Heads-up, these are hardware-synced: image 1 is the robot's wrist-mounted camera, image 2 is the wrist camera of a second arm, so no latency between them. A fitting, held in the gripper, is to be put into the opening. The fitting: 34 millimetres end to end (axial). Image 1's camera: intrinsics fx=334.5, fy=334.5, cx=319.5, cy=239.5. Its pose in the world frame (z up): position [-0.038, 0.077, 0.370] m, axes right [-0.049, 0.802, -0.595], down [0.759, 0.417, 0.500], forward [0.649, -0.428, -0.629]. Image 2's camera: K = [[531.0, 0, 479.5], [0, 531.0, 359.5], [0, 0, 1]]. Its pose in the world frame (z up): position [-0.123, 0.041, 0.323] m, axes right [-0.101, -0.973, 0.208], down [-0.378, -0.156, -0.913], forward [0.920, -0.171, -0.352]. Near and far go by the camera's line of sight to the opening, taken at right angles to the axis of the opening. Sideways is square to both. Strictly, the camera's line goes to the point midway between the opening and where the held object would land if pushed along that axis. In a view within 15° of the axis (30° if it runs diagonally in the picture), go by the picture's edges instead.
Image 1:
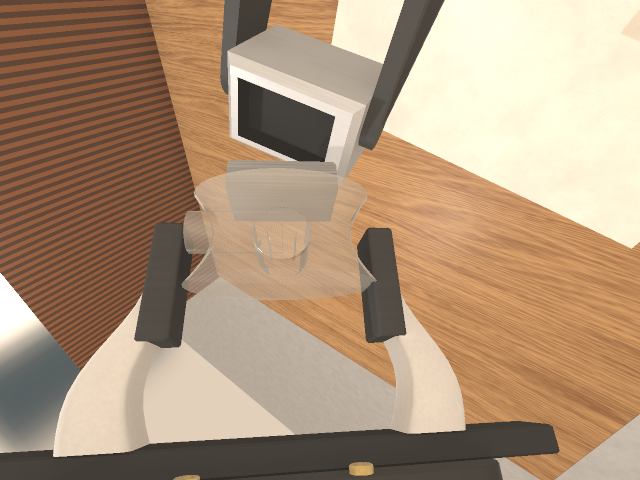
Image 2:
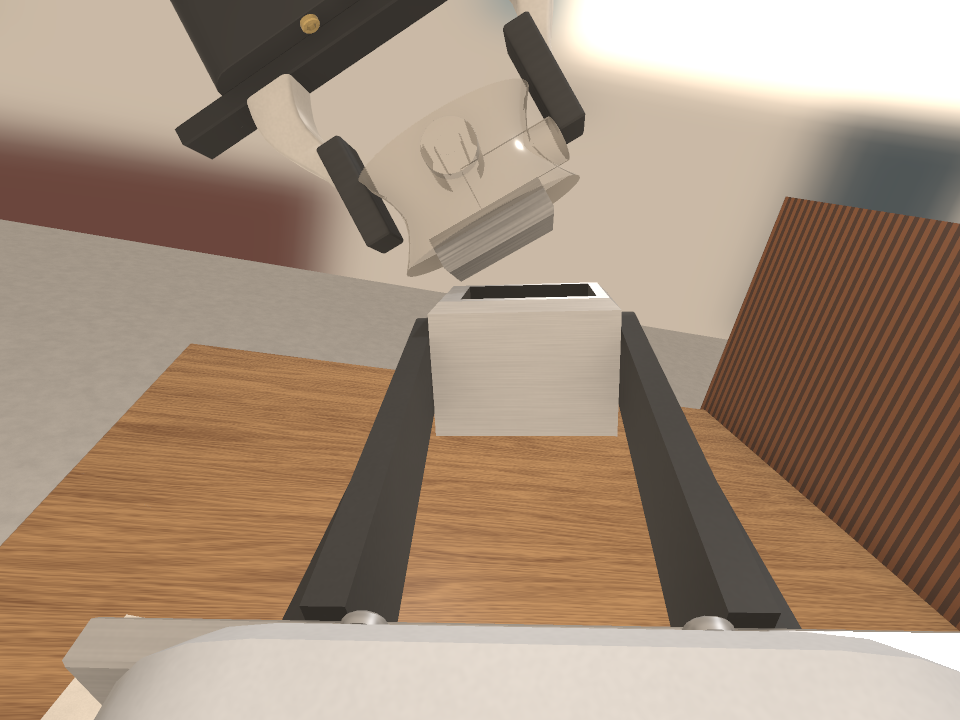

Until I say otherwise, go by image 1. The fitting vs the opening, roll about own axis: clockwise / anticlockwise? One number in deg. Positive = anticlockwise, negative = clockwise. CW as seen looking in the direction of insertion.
3
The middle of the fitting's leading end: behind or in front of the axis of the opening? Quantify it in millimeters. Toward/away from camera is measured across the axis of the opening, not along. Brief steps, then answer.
Image 1: leading end at [283, 179], opening at [282, 126]
Image 2: leading end at [504, 250], opening at [528, 290]
Let g be the gap along the axis, d the offset away from image 1's camera, and s the offset to the right in image 1
s ≈ 10.7 mm
In image 1 it looks 10.5 mm out along the axis: 0.64 g + 0.77 d - 0.06 s = 10.5
In image 2 it looks 10.7 mm out along the axis: 0.99 g + 0.14 d + 0.08 s = 10.7
Solving: g = 8.9 mm, d = 7.0 mm
Answer: Behind, 7.0 mm
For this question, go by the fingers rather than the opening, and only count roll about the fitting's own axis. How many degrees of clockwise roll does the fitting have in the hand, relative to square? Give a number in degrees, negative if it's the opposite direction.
-3
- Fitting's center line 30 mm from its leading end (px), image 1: [282, 271]
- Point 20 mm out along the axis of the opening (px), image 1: [247, 160]
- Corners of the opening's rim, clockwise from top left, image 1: [237, 77], [335, 116], [322, 171], [238, 135]
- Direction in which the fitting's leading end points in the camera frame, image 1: [-0.04, -0.91, 0.42]
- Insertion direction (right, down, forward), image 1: [0.39, -0.66, 0.64]
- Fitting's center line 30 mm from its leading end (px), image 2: [450, 150]
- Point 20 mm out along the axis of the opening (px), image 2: [526, 205]
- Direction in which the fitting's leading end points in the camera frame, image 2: [0.47, 0.88, -0.04]
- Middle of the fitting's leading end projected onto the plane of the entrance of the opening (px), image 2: [504, 284]
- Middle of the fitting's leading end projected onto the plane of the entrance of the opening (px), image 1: [295, 164]
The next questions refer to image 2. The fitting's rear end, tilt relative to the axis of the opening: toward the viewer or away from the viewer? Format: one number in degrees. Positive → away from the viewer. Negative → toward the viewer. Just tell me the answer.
17
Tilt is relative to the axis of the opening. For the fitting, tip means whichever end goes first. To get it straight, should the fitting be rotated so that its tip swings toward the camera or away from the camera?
Away from the camera
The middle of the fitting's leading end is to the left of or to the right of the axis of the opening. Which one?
Left
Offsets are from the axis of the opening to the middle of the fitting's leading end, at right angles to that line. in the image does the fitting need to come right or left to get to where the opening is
right
